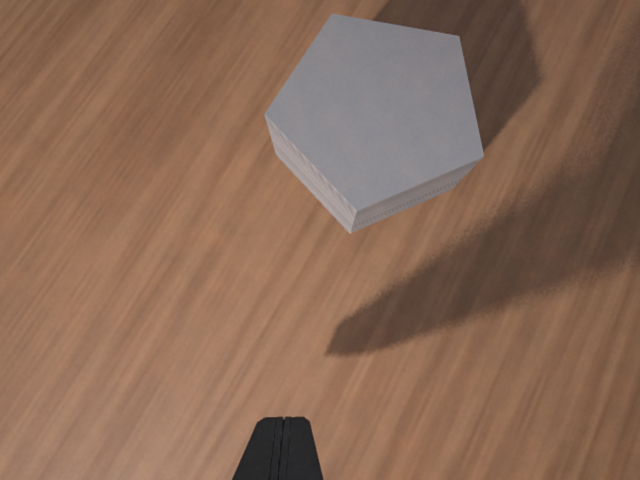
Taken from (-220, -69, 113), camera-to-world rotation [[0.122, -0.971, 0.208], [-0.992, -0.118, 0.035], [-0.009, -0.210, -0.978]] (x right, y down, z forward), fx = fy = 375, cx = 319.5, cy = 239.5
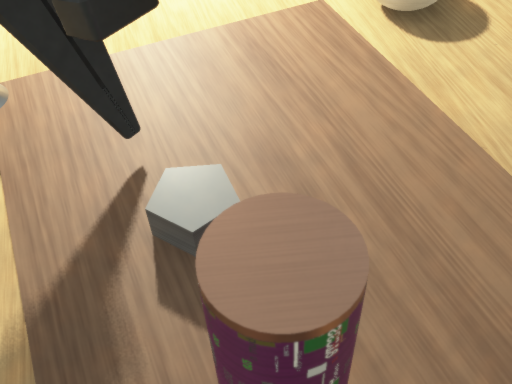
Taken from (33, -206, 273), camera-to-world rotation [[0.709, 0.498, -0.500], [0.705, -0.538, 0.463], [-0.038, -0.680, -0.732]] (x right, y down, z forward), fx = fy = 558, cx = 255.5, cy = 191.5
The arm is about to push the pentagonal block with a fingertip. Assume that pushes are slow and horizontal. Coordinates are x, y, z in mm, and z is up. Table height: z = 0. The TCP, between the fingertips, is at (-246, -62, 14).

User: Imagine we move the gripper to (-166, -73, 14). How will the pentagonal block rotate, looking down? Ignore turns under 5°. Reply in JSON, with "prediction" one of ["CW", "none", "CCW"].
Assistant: {"prediction": "none"}
